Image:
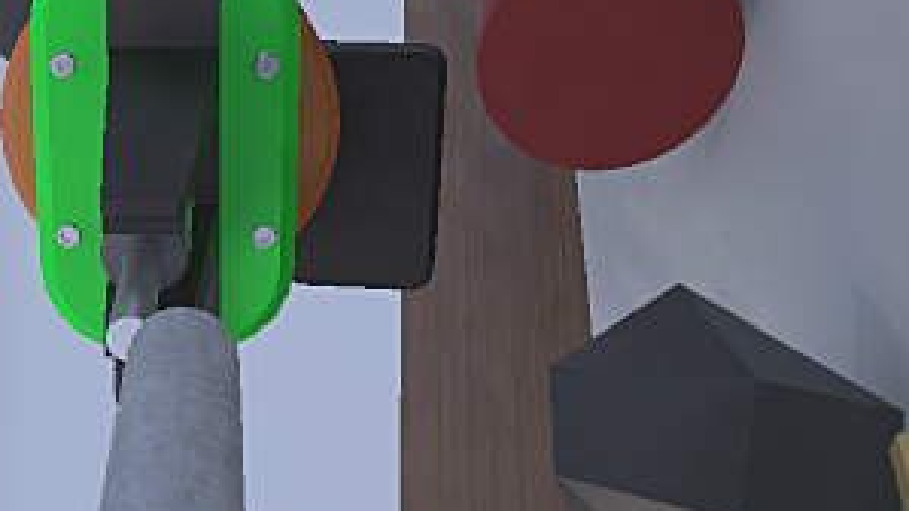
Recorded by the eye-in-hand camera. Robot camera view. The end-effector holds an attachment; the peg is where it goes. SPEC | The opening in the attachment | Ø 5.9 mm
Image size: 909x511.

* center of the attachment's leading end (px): (182, 361)
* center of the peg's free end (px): (129, 339)
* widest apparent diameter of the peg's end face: 46 px
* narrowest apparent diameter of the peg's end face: 43 px
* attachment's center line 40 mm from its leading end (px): (173, 498)
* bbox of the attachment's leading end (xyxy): [126, 307, 239, 414]
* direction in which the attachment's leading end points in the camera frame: [0.00, -0.37, 0.93]
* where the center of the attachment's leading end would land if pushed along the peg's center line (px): (184, 333)
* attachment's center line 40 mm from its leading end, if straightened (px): (173, 498)
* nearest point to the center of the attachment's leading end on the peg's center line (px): (124, 367)
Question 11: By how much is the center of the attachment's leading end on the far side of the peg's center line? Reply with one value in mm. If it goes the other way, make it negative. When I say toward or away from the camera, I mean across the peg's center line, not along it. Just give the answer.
-1.6
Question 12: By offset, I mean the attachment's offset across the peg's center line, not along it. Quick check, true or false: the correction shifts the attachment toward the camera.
False
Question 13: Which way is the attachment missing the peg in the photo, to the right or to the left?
It's missing it to the right.
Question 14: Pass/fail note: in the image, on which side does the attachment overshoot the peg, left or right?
Right
